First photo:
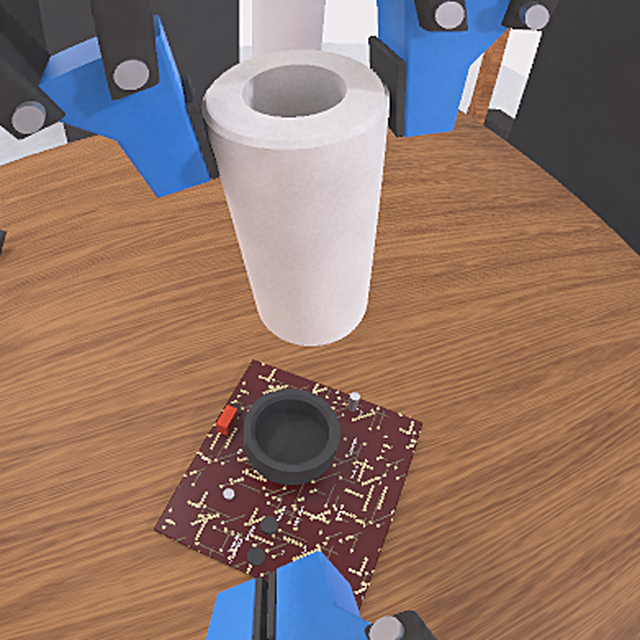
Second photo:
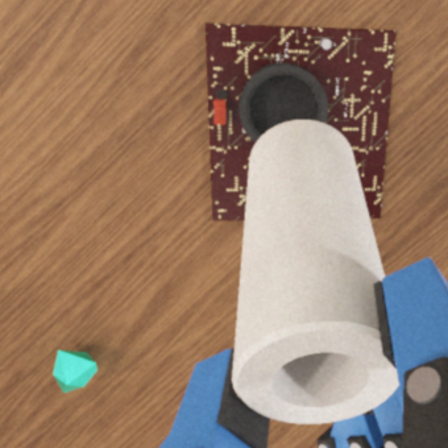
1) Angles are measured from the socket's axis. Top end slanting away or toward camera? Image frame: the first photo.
toward

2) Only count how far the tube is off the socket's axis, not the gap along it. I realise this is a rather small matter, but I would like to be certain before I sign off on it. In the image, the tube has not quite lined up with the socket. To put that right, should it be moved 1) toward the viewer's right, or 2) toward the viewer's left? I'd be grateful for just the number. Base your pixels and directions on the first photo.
2

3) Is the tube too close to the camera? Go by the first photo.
Yes.

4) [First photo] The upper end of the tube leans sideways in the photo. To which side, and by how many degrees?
Left, 6°

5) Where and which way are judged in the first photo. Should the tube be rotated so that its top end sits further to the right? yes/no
yes
